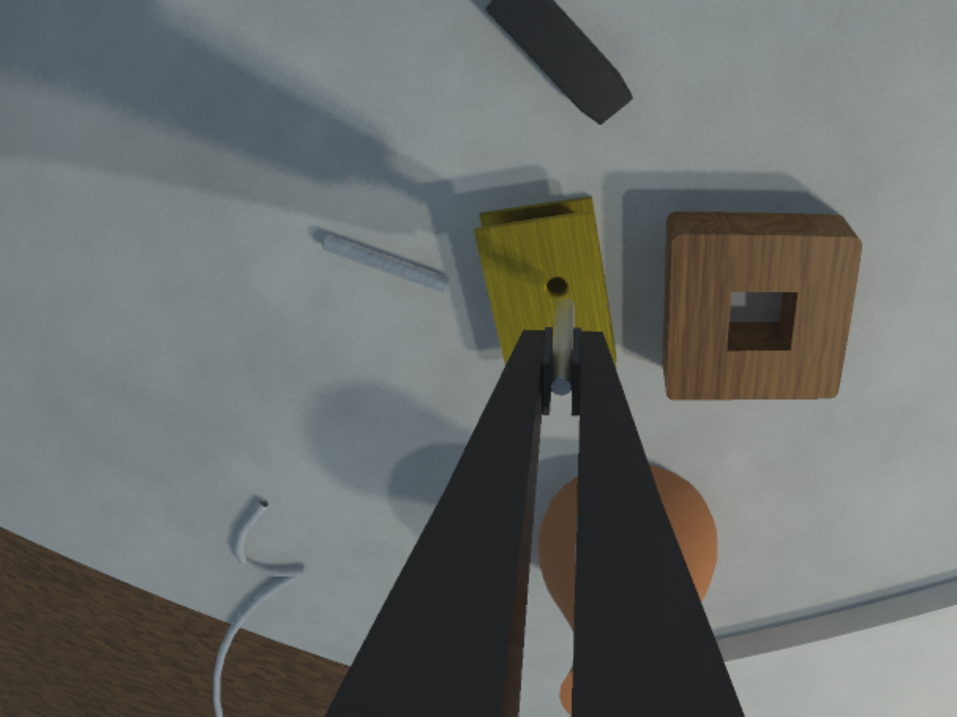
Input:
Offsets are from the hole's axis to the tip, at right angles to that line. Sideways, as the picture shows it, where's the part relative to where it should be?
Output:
Too far right

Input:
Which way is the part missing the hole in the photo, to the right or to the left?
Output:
It's missing it to the right.
